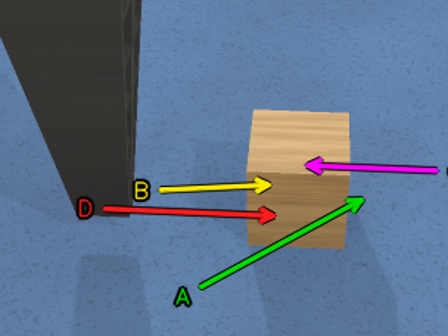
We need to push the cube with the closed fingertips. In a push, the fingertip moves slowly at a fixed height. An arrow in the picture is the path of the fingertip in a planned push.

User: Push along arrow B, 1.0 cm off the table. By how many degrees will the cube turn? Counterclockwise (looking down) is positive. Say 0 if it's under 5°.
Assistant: 0
